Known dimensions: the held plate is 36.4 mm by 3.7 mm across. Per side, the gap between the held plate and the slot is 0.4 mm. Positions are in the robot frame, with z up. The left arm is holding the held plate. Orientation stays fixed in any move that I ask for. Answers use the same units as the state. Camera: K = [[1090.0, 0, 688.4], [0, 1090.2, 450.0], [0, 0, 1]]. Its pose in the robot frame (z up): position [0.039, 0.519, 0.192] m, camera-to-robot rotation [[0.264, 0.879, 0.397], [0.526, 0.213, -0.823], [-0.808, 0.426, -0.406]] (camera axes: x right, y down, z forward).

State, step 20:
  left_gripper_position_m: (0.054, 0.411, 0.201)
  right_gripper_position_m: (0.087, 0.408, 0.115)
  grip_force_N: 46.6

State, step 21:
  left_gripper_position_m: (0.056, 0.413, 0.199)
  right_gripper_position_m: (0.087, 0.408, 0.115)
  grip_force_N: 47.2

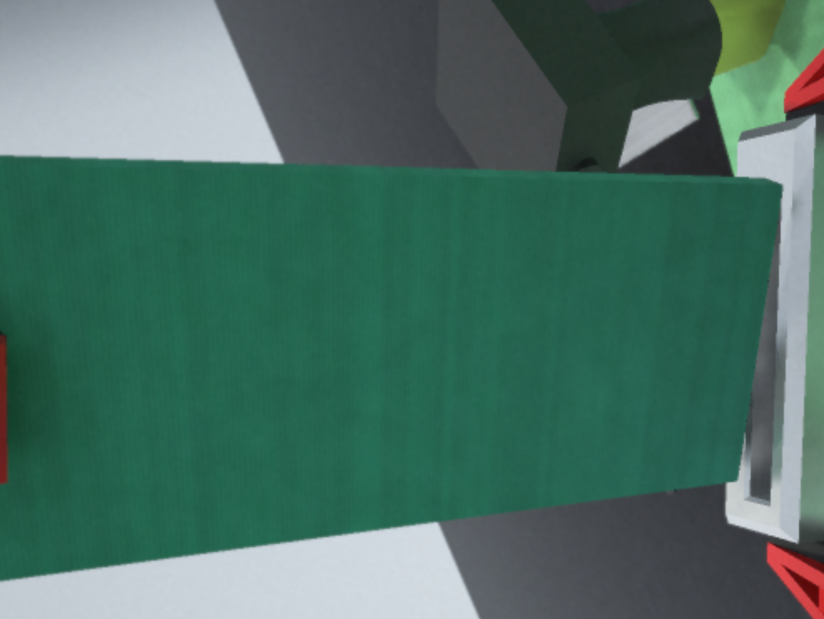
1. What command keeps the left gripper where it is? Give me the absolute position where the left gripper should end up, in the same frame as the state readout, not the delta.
(0.056, 0.413, 0.199)

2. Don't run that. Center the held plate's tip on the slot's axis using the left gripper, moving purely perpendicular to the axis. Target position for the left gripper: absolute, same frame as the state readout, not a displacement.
(0.057, 0.411, 0.200)
